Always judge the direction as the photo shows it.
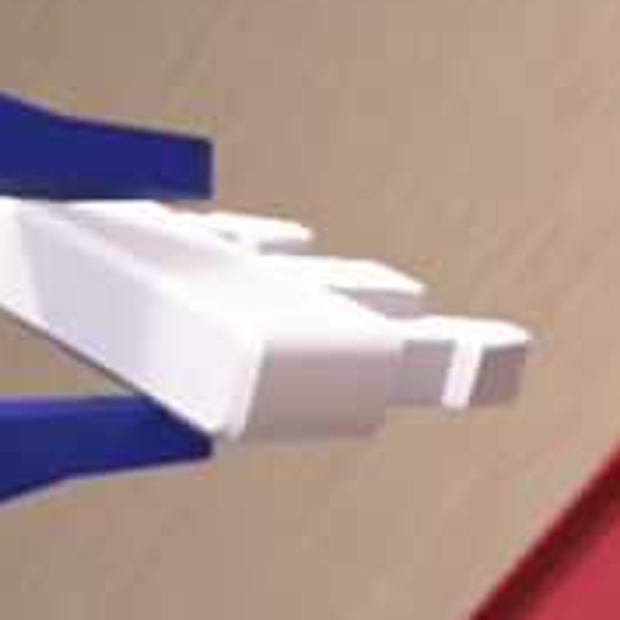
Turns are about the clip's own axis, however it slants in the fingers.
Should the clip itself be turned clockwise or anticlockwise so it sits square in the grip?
anticlockwise
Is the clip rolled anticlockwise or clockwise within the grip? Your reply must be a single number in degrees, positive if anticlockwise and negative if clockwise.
-19
